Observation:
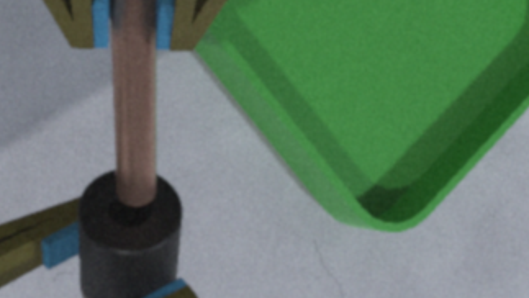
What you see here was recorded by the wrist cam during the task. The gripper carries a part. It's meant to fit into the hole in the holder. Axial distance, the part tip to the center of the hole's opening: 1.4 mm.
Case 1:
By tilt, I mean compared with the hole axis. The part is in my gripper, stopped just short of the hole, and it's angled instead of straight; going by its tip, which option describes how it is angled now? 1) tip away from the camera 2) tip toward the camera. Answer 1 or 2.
2
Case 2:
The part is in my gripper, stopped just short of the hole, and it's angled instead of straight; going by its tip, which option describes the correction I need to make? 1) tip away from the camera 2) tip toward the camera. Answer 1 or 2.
1
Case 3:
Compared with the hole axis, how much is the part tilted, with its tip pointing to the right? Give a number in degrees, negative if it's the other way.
1.9
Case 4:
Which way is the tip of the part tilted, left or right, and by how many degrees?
Right, 1.9 degrees
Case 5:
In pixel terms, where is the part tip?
(136, 190)
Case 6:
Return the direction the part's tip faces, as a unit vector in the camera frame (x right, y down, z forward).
[0.02, 0.68, 0.73]
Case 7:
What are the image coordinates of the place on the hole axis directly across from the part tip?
(130, 203)
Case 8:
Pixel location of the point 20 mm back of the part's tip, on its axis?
(134, 104)
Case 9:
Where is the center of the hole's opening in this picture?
(130, 208)
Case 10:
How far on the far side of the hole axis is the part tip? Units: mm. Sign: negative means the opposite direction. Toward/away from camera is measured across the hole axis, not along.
2.5
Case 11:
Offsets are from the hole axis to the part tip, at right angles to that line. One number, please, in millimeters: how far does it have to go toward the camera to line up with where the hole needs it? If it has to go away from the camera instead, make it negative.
+2.5 mm
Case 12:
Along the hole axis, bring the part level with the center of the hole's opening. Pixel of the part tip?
(136, 195)
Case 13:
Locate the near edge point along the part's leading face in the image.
(135, 206)
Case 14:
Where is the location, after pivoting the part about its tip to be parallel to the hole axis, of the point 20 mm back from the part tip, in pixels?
(139, 110)
